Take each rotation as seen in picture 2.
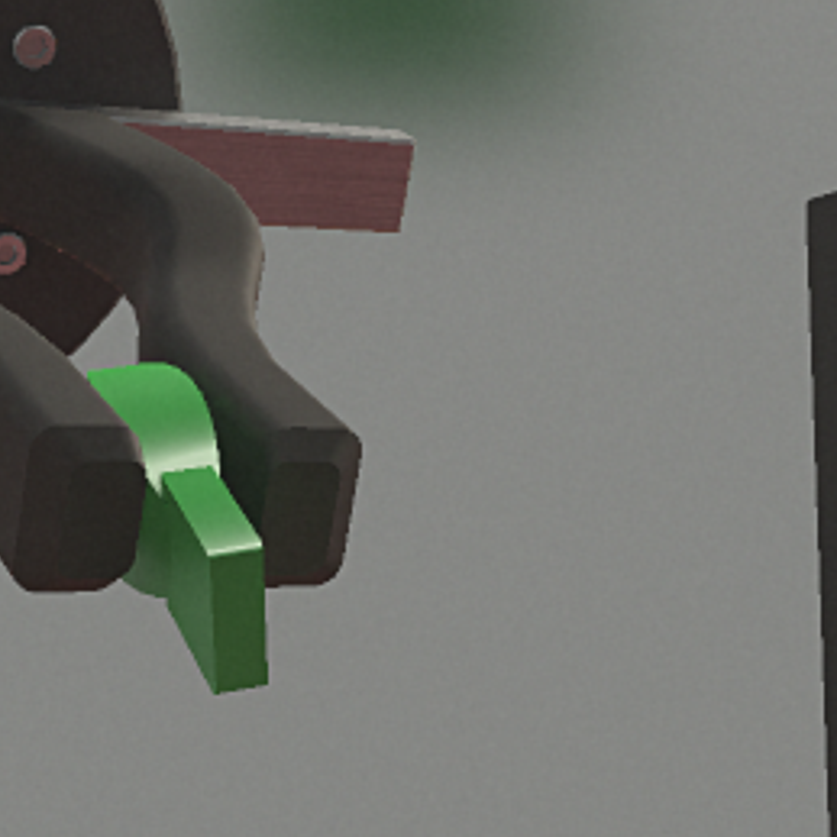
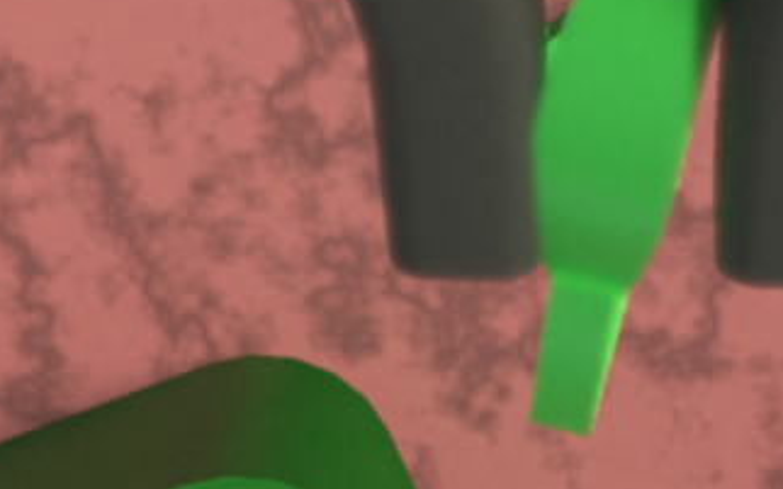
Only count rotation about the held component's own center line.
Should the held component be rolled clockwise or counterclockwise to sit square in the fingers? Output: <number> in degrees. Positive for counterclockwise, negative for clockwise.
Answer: 12
